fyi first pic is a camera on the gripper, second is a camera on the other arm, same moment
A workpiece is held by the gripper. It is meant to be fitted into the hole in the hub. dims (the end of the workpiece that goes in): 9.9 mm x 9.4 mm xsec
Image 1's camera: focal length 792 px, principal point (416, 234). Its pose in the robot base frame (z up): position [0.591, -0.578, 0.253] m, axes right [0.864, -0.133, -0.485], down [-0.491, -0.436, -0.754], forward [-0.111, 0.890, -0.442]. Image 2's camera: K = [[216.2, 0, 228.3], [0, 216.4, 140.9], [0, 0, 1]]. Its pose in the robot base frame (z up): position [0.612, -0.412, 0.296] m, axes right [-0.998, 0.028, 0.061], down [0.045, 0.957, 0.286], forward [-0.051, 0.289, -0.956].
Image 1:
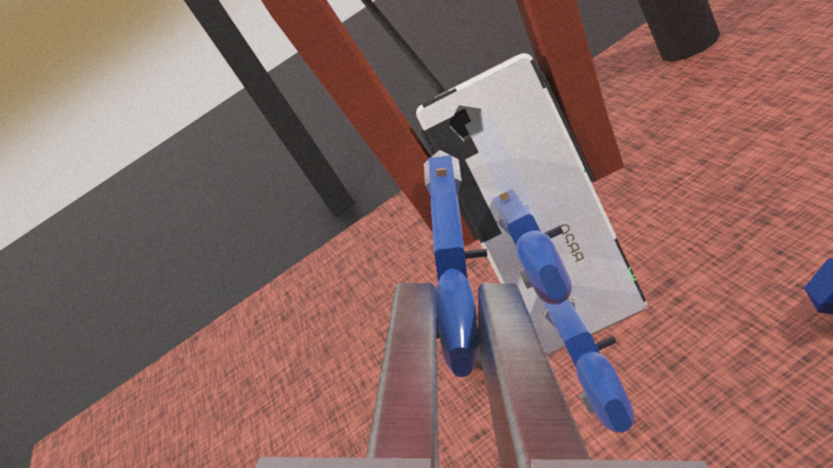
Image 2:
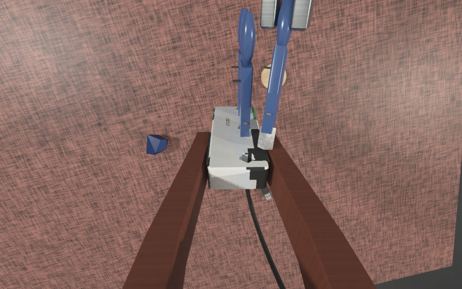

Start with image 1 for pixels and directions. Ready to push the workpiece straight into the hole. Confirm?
Not yet. Tilt the workpiece's back end 2° to the left and 20° toward the top of the picture, pivoting on its tip. Roll it 19° anticlockwise, as seen from its back end. Move the workpiece 7.3 mm to the right and 12.4 mm toward the top of the picture. Then guide it straight in.
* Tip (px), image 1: (441, 165)
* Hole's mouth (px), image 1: (467, 122)
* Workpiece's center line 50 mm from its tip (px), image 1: (450, 258)
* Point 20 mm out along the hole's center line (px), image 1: (470, 125)
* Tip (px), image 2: (265, 147)
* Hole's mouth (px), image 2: (247, 157)
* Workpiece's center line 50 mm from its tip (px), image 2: (278, 67)
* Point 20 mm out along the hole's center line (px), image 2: (248, 130)
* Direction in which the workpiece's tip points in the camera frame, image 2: [-0.11, 0.96, 0.27]
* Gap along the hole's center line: 1.5 mm
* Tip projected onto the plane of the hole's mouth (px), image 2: (264, 149)
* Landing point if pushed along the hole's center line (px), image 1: (441, 165)
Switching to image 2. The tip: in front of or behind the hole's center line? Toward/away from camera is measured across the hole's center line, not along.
Behind
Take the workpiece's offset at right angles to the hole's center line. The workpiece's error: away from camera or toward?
Away from the camera.
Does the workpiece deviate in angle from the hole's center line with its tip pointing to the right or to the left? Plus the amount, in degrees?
Left, 4°
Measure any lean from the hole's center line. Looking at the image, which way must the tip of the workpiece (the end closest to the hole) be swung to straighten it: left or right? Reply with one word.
right
